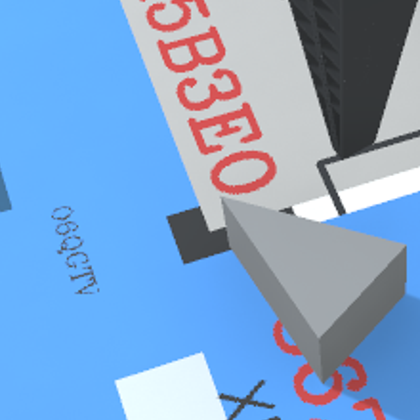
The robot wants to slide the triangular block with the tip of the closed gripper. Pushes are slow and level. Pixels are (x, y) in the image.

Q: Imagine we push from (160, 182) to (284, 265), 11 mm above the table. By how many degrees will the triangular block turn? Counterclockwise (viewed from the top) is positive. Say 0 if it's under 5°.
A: 0
